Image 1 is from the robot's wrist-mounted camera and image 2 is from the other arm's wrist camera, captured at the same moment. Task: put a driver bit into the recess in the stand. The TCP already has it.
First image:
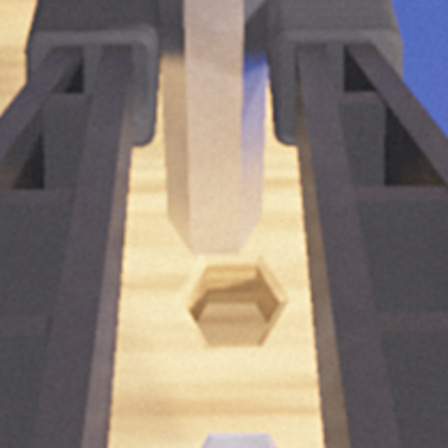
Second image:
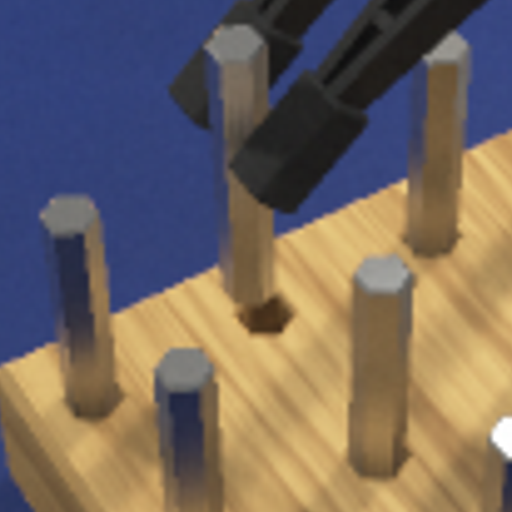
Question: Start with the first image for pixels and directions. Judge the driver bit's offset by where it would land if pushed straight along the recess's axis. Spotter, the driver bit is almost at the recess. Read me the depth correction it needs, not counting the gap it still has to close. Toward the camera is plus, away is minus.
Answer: +3 mm
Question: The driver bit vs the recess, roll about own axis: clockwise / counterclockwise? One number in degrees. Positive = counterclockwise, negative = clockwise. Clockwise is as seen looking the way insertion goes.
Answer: -0.1
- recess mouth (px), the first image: (231, 300)
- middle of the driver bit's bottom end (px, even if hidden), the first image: (214, 219)
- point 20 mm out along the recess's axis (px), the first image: (233, 197)
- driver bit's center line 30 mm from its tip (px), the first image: (214, 34)
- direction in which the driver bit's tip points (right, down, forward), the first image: [-0.02, 0.55, 0.83]
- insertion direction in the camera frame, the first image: [-0.02, 0.54, 0.84]
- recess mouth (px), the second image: (265, 313)
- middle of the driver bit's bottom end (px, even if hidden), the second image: (248, 288)
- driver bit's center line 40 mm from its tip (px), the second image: (238, 85)
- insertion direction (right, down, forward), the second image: [0.06, 0.60, 0.80]
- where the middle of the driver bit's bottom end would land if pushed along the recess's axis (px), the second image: (250, 329)
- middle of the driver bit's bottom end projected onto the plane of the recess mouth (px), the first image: (215, 264)
